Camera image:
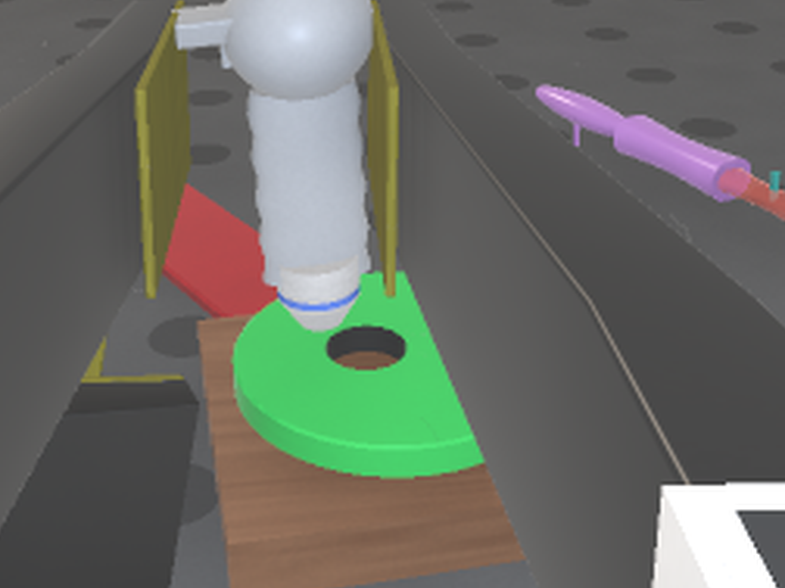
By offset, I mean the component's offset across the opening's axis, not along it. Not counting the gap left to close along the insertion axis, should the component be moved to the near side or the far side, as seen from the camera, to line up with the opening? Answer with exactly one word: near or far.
far

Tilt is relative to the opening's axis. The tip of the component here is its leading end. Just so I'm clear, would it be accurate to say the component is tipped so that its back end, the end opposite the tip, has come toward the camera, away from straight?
Yes

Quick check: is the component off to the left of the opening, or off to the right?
It's off to the left.

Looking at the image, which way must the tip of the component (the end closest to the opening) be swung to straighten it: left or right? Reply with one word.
left

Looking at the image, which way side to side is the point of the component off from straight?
Right

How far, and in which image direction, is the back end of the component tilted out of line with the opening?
2° to the left
